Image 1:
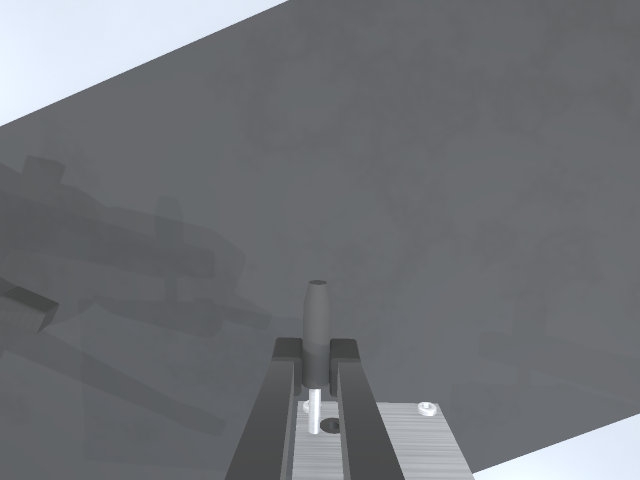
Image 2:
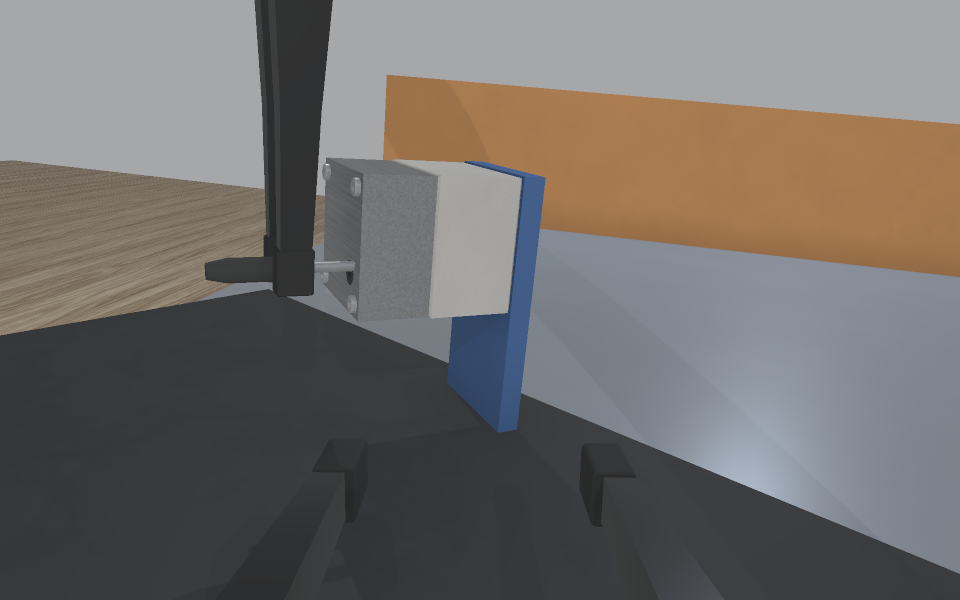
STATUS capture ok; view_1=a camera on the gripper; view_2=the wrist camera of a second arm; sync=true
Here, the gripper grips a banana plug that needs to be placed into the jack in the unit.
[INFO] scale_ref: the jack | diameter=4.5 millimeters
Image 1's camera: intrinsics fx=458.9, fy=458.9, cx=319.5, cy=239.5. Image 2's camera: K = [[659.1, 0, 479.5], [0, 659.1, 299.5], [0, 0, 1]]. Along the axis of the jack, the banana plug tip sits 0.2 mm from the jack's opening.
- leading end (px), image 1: (314, 432)
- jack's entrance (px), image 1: (333, 425)
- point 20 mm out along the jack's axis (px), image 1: (335, 372)
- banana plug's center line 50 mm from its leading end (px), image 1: (317, 290)
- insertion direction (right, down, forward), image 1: [-0.02, 0.98, 0.17]
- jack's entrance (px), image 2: (349, 272)
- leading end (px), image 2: (354, 265)
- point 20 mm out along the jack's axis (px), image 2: (297, 274)
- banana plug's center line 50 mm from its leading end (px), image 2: (213, 271)
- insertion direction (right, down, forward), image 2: [0.89, -0.05, 0.45]
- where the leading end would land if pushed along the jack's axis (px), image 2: (355, 265)
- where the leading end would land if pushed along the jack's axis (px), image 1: (314, 432)
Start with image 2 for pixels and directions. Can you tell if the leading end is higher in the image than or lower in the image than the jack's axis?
higher
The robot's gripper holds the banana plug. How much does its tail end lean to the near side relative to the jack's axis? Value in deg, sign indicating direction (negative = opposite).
-0.3
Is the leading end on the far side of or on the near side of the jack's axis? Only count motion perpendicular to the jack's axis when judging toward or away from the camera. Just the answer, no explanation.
near side
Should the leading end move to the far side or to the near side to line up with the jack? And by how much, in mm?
far side, 7.7 mm
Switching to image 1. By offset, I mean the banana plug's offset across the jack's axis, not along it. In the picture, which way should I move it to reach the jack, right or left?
right
